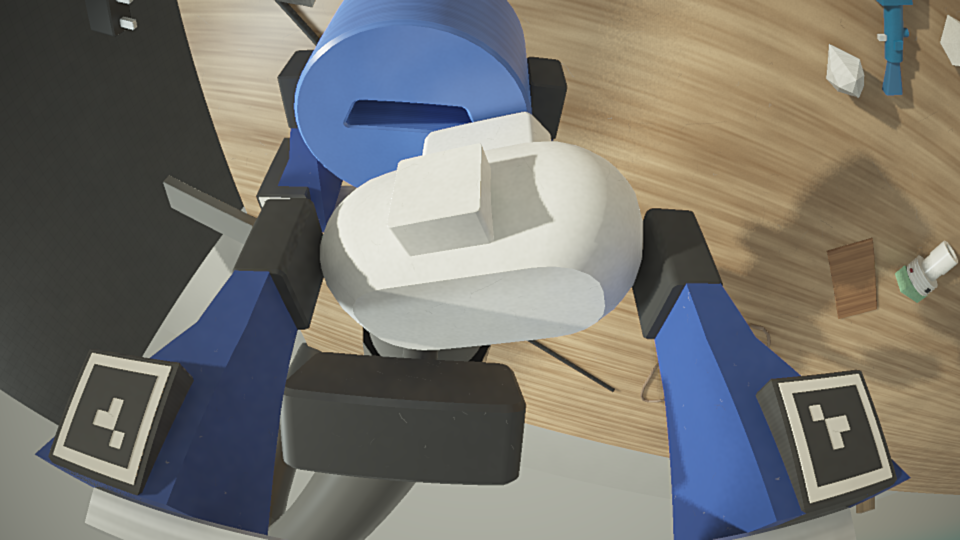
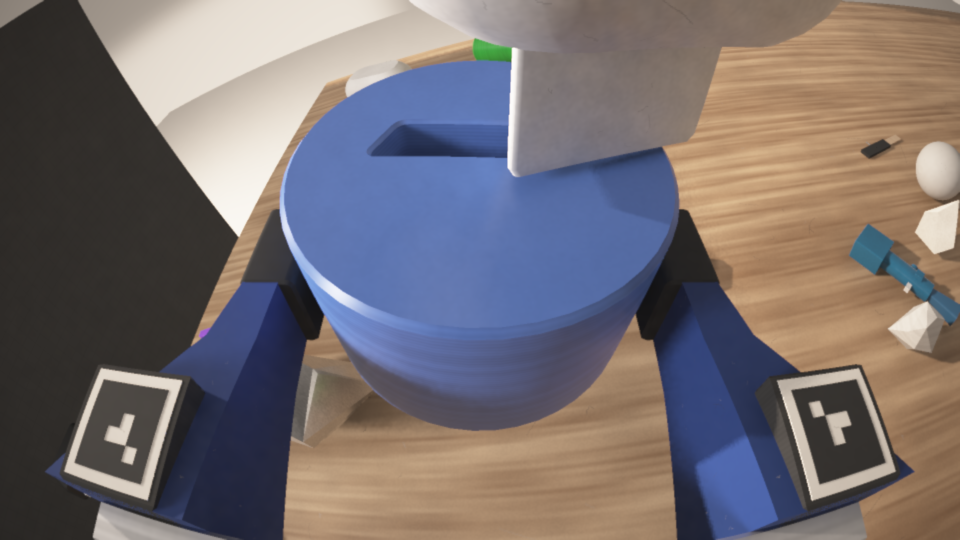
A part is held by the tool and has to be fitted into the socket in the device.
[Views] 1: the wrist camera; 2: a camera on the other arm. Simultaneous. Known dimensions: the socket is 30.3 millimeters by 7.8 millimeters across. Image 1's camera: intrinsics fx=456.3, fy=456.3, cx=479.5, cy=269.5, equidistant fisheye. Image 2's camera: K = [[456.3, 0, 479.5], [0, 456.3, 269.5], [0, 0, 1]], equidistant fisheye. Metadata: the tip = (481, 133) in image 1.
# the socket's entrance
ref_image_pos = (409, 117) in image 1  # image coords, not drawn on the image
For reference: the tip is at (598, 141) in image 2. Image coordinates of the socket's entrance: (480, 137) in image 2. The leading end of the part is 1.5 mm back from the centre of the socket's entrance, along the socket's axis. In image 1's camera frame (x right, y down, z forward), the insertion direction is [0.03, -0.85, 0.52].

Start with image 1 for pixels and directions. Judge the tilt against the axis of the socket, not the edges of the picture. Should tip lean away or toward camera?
toward
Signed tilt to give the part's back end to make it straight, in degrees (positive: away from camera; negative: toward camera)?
+2°
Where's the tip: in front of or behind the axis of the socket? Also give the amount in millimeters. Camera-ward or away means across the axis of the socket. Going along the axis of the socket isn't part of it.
1.2 mm behind
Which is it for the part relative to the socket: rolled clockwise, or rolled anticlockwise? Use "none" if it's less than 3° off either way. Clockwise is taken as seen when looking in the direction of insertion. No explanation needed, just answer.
anticlockwise
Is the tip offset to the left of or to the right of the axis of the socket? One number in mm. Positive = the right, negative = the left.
16.5
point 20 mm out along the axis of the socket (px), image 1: (397, 182)
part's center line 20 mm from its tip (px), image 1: (479, 198)
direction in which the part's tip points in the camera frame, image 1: [0.02, -0.83, 0.55]
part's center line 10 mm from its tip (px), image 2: (611, 78)
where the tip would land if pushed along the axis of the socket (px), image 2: (597, 150)
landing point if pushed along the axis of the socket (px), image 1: (481, 129)
